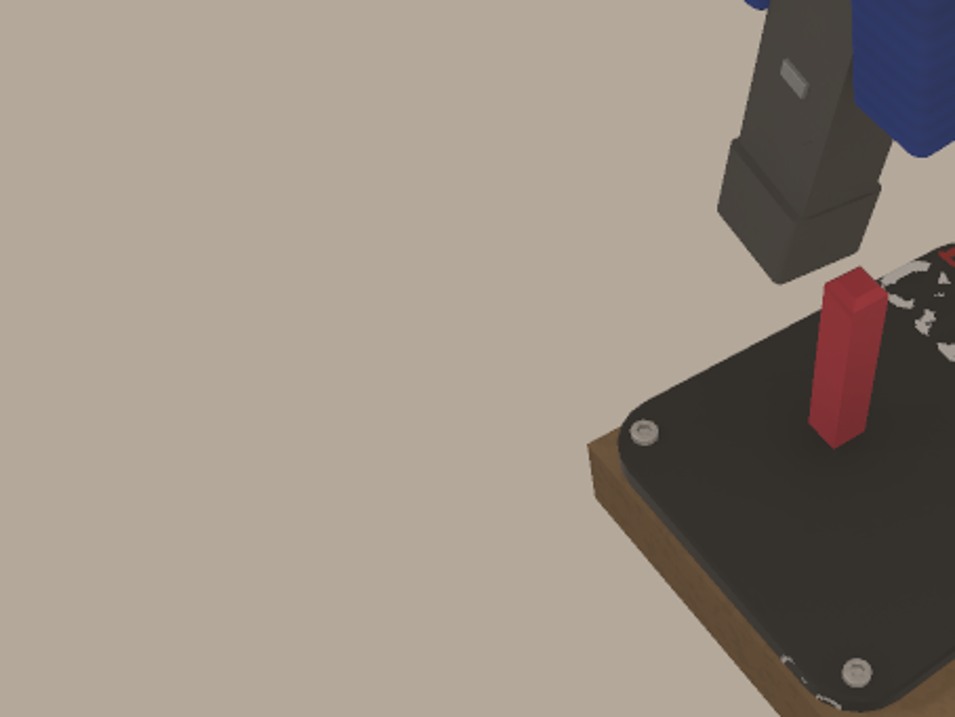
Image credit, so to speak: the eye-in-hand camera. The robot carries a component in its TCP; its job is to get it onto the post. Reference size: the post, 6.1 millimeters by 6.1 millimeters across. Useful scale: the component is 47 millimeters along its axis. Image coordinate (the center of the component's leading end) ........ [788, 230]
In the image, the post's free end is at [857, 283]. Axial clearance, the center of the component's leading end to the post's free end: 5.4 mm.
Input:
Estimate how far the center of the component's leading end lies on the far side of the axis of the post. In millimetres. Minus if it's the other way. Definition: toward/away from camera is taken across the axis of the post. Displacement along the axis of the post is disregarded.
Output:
+2.1

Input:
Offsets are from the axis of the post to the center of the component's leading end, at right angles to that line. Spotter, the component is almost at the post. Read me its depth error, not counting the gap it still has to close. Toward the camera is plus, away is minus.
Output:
-2.1 mm

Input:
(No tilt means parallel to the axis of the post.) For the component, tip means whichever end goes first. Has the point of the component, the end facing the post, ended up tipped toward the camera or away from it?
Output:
Away from it

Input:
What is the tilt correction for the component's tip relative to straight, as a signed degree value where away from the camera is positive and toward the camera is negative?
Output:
-4°

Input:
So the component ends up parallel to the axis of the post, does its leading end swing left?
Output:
no

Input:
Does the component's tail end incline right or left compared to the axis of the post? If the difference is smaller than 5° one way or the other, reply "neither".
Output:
right
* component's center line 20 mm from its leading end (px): [822, 114]
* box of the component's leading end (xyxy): [713, 176, 861, 288]
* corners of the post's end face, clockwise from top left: [836, 279], [859, 267], [878, 286], [855, 298]
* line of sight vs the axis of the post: 44°
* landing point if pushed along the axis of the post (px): [786, 261]
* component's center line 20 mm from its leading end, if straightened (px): [797, 100]
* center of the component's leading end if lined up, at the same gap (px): [861, 253]
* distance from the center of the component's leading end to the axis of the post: 9.9 mm
